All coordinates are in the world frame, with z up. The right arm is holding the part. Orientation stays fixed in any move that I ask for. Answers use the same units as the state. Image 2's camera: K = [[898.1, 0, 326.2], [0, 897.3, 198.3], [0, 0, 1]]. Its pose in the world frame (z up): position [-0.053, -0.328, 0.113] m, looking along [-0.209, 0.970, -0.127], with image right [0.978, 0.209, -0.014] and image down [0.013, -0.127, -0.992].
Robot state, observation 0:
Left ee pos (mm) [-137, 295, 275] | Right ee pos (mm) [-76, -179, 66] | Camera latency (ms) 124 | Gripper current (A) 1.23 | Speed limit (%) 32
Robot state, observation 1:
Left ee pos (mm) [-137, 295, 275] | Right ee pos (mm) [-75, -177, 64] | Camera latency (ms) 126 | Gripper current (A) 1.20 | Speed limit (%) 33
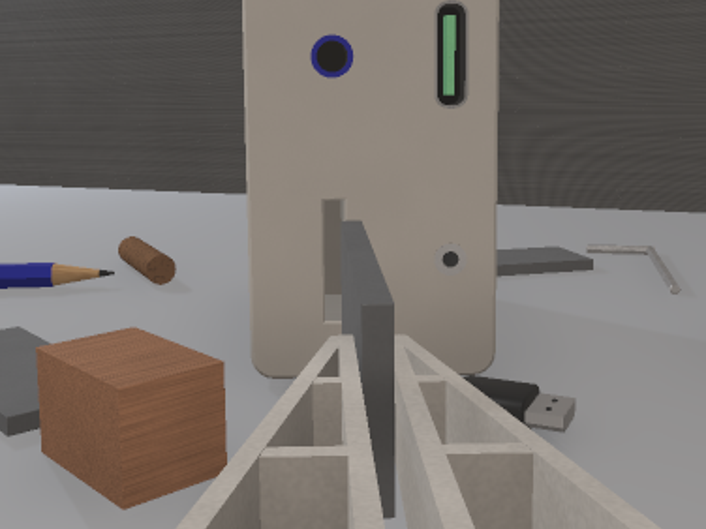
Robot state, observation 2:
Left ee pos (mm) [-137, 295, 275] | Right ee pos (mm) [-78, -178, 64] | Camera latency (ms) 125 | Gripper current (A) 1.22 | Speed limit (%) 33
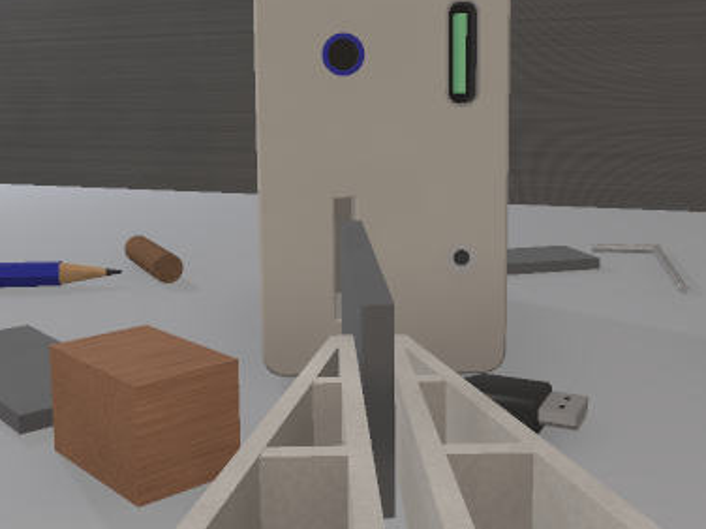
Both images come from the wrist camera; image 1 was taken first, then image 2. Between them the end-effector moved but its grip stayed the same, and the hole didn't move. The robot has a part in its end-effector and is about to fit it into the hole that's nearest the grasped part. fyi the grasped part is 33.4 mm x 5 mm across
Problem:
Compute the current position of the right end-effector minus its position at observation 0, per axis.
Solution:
[-2, 1, -2]
